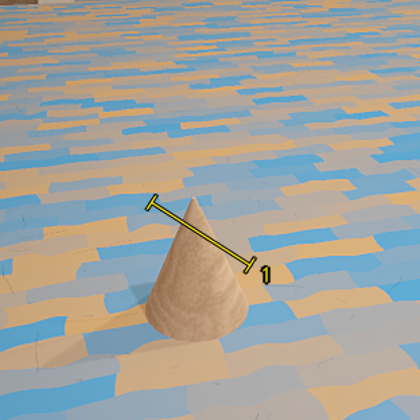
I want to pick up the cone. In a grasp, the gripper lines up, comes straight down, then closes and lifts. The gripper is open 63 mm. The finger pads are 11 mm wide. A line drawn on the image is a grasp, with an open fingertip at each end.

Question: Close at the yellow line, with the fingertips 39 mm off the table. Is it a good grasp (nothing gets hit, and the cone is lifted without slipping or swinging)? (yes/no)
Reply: yes
